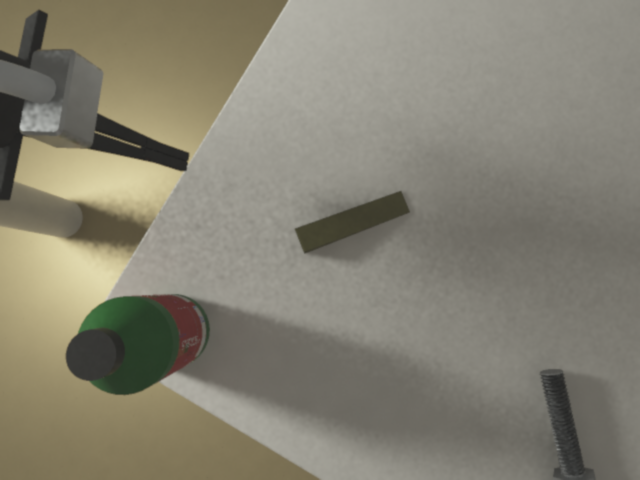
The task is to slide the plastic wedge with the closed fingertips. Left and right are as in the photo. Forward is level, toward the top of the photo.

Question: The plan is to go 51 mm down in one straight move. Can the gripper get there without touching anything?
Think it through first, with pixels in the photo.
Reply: Path of the gripper's tip: (185, 162) to (201, 176)
Height above the table: 68 mm to 17 mm
Nothing is in the way.
Answer: Yes.
